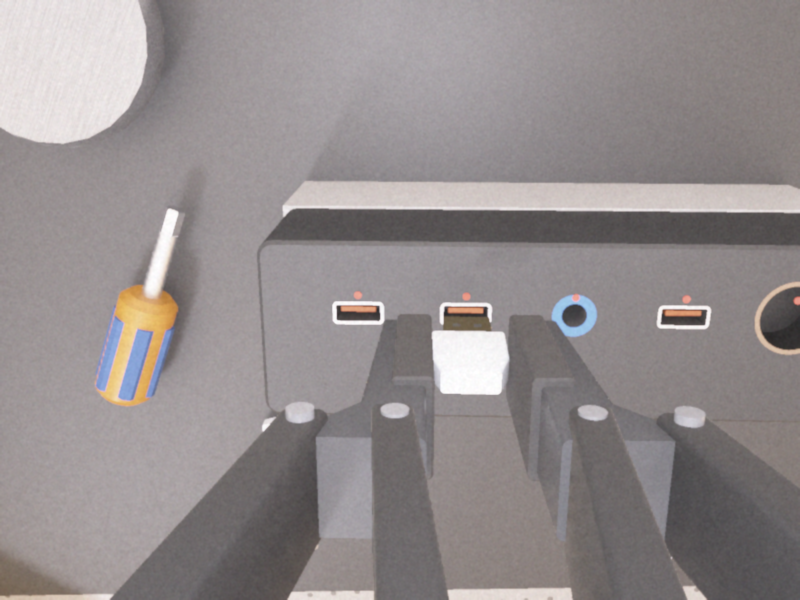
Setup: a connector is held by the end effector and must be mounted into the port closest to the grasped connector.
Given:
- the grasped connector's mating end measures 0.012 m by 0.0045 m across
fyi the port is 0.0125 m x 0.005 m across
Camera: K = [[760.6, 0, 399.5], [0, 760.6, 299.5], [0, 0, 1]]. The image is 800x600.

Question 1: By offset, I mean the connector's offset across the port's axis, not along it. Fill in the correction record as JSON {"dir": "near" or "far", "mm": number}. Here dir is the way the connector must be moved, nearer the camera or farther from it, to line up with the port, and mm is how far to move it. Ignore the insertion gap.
{"dir": "far", "mm": 2.1}
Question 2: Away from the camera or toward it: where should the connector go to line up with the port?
Away from it
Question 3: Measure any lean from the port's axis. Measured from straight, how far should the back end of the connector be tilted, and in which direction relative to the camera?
3.2°, toward the camera
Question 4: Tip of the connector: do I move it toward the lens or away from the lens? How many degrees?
Away from the lens, 3.2°
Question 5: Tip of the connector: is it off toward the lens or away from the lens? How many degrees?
Toward the lens, 3.2°
